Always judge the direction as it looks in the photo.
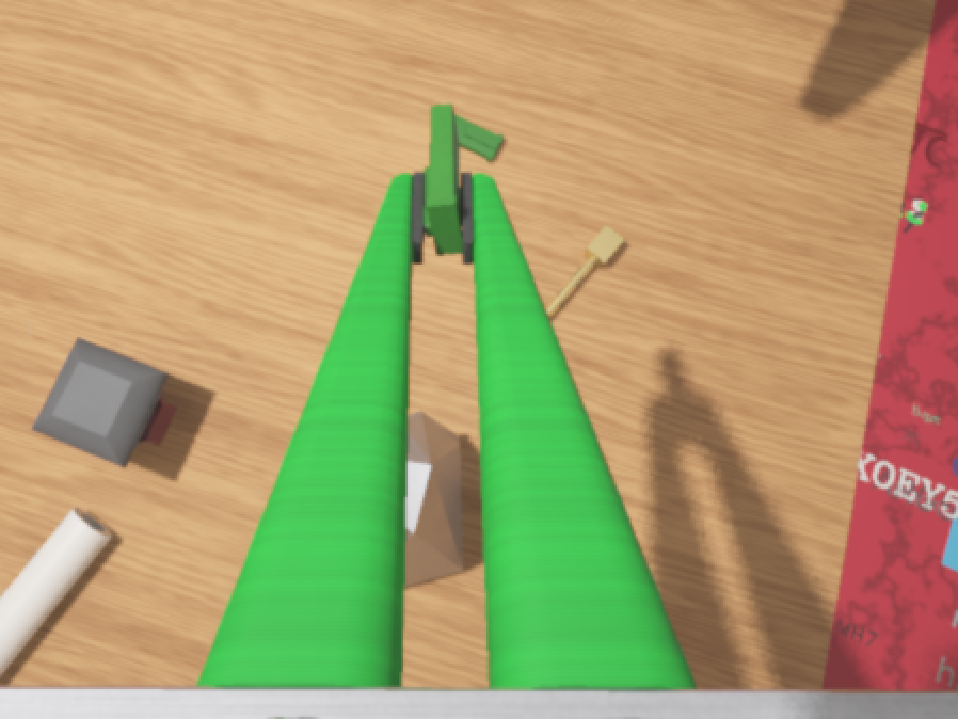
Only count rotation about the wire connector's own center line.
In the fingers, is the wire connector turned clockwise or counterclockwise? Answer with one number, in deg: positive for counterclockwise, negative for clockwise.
8
